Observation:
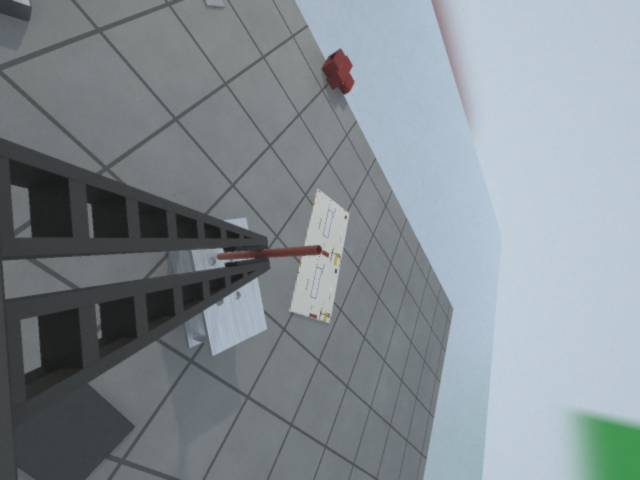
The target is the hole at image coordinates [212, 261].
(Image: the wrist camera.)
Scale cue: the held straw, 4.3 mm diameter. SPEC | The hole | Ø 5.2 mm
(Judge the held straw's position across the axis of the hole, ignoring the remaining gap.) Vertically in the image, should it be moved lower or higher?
Lower
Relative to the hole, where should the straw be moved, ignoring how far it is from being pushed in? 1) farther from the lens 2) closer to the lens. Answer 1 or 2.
2
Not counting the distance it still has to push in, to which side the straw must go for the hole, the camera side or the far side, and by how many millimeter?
To the camera side, 3.6 mm.
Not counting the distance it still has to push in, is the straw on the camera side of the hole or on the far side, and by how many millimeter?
On the far side, 3.6 mm.
